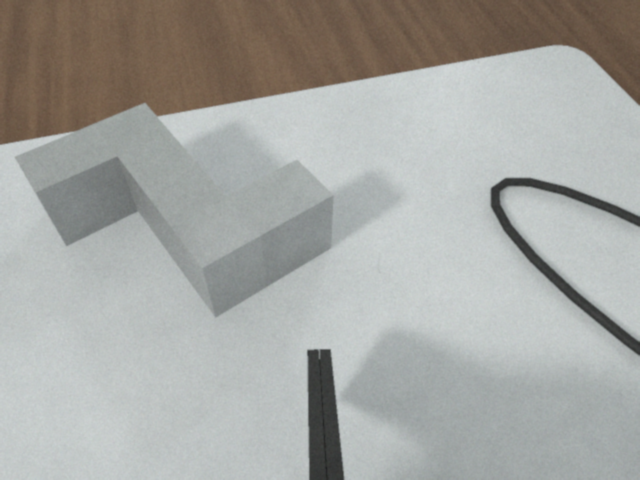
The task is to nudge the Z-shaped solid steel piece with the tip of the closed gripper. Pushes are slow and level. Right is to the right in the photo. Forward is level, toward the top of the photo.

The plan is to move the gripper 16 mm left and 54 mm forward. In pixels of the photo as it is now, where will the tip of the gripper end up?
[270, 222]

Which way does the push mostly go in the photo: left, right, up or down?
up

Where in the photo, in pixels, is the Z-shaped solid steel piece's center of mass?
[178, 204]

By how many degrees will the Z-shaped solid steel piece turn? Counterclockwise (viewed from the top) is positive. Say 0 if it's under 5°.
13
